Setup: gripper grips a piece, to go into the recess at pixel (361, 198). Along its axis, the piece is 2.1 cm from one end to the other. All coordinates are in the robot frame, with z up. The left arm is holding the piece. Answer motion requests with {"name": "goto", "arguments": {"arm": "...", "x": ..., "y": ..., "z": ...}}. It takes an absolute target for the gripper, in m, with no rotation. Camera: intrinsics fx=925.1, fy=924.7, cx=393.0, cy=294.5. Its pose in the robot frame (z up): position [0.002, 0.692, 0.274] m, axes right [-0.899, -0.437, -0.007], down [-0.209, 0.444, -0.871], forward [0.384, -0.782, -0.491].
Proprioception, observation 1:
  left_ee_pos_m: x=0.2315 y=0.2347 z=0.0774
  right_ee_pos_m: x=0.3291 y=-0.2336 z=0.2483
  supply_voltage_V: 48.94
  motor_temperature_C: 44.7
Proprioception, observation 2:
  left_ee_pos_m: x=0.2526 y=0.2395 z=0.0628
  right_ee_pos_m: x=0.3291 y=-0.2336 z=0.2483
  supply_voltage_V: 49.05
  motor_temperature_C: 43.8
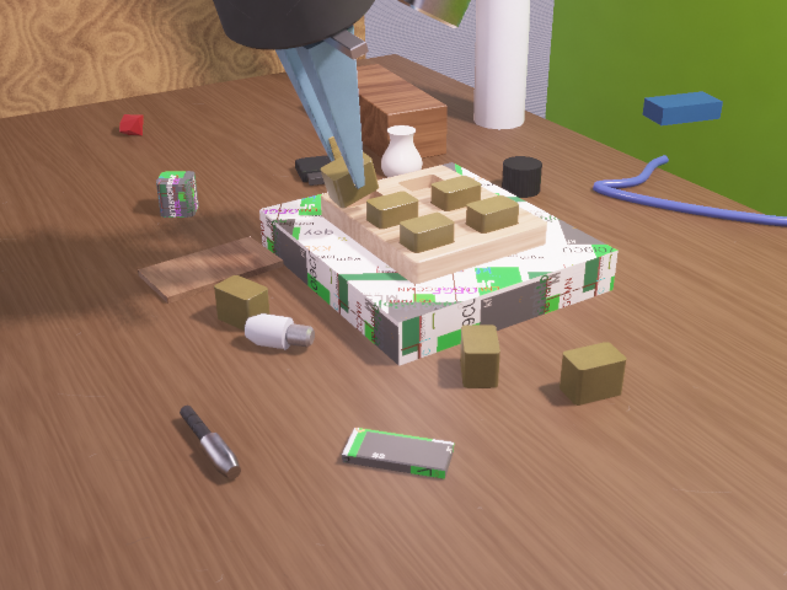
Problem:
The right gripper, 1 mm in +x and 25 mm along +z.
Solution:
{"name": "goto", "arguments": {"arm": "right", "x": 0.3301, "y": -0.2336, "z": 0.2733}}
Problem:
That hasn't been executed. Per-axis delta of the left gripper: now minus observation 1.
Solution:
x=0.0211 y=0.0048 z=-0.0146
